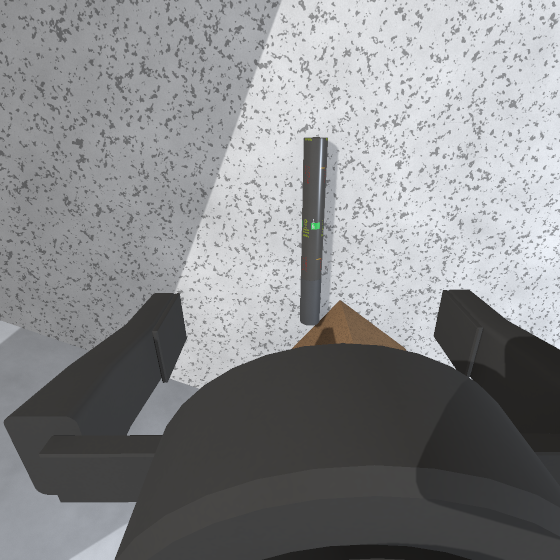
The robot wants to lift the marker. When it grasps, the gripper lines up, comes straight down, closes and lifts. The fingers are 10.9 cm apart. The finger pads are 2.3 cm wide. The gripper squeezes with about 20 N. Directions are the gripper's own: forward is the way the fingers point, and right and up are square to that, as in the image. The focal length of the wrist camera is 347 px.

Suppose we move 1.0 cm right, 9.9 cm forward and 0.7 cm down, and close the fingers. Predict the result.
The fingers miss it, and close on air.
